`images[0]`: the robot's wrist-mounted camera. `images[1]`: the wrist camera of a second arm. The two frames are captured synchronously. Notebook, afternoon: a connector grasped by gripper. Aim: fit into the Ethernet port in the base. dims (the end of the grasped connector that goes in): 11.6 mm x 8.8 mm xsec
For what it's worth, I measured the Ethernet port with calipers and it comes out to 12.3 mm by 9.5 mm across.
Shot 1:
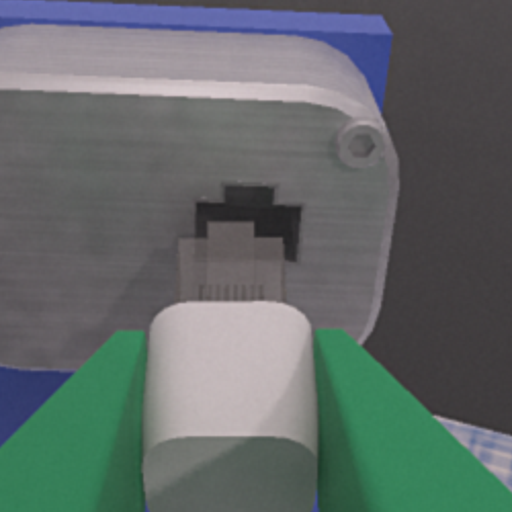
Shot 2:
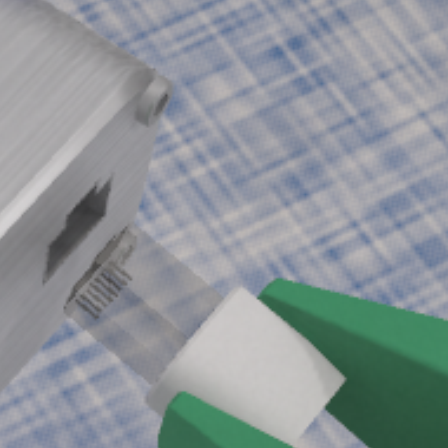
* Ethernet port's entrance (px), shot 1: [247, 232]
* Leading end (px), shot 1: [231, 259]
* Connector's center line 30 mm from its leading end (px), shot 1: [230, 465]
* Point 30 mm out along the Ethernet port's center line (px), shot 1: [253, 380]
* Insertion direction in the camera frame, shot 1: [0.00, -0.53, 0.85]
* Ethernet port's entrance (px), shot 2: [77, 230]
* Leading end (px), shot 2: [95, 266]
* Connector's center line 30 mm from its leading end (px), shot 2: [282, 420]
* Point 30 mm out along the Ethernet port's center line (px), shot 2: [278, 364]
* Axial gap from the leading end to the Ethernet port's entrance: 4.4 mm
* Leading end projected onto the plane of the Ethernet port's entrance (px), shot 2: [67, 247]
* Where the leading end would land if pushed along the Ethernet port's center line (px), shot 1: [230, 242]

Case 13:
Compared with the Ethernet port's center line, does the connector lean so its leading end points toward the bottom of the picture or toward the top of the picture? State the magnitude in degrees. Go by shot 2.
Up, 5 deg

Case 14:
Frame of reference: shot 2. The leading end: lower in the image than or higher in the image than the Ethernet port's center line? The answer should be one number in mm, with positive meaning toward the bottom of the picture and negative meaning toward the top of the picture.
2.3

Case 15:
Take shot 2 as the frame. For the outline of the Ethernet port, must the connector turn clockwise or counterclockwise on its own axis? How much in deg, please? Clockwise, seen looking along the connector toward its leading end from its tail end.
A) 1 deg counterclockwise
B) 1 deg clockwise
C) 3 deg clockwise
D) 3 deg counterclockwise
C

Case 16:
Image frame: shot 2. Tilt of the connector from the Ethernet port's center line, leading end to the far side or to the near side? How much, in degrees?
Near side, 8 deg

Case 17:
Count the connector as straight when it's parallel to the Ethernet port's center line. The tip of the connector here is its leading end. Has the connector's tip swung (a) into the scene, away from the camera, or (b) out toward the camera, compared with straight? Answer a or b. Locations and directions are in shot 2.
b

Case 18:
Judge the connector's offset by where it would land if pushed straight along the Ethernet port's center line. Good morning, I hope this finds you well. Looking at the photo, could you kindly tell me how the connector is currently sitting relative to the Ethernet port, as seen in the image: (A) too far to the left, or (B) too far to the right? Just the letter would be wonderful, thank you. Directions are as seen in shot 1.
A

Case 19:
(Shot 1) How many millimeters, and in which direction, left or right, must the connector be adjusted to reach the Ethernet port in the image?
1.9 mm, right
